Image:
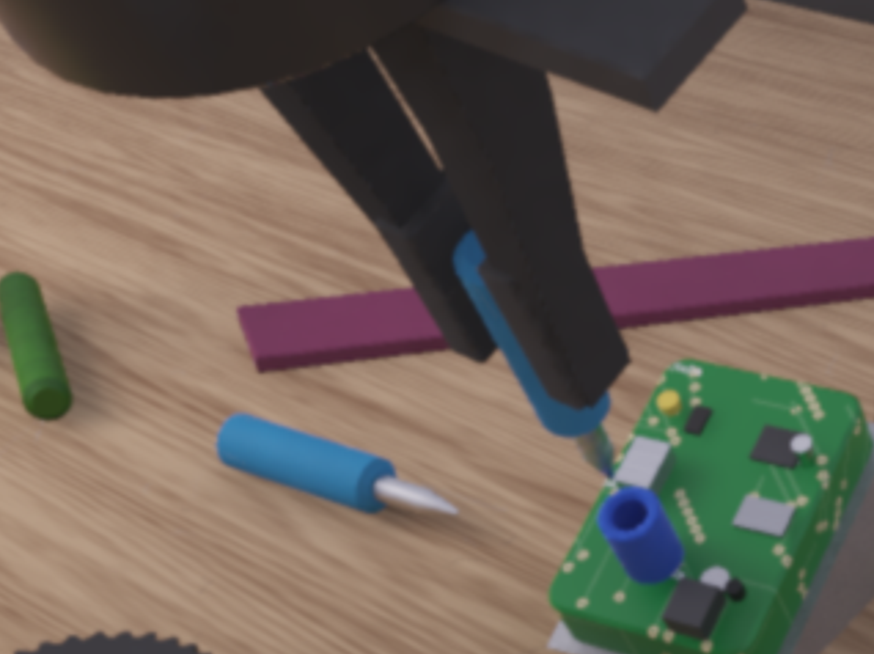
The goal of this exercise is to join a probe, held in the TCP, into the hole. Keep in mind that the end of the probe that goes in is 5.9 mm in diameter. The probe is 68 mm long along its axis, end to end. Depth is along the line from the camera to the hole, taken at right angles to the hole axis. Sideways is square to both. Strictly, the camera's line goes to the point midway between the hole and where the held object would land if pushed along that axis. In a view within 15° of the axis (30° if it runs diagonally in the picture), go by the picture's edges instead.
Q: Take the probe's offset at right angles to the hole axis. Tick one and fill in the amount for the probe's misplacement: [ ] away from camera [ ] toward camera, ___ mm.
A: Away from camera, 1.8 mm

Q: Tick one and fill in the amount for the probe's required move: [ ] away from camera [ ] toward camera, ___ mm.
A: Toward camera, 1.8 mm

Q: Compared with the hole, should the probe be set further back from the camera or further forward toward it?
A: Further forward

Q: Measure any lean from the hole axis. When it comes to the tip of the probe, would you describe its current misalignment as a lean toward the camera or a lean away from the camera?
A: Away

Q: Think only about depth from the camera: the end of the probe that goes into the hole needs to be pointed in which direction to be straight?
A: Toward the camera
